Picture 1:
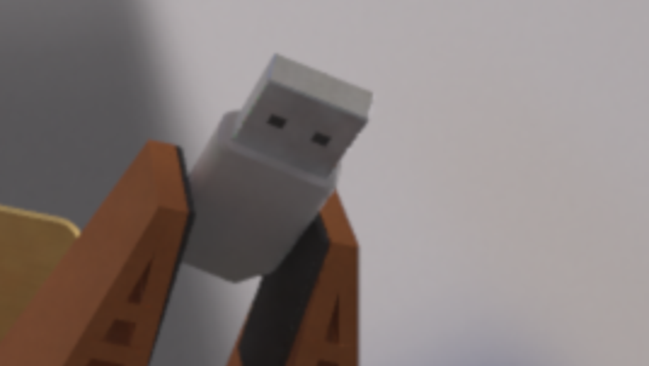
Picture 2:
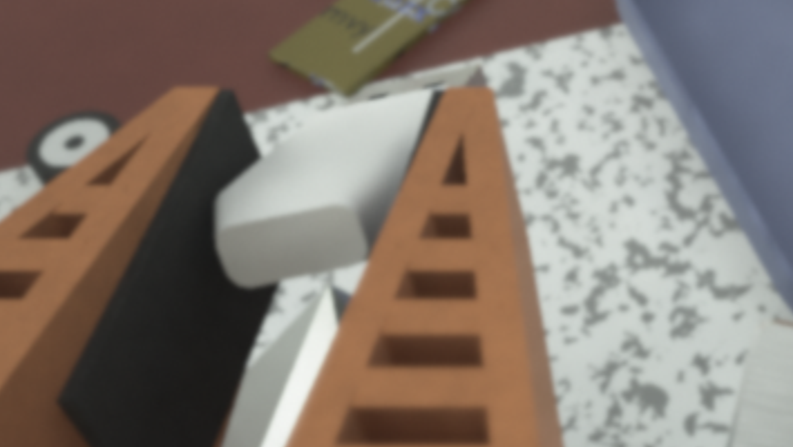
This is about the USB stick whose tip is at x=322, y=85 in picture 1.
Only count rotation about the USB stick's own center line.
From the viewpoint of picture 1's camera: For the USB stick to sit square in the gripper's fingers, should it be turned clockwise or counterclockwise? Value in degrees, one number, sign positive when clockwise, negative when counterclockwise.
-11
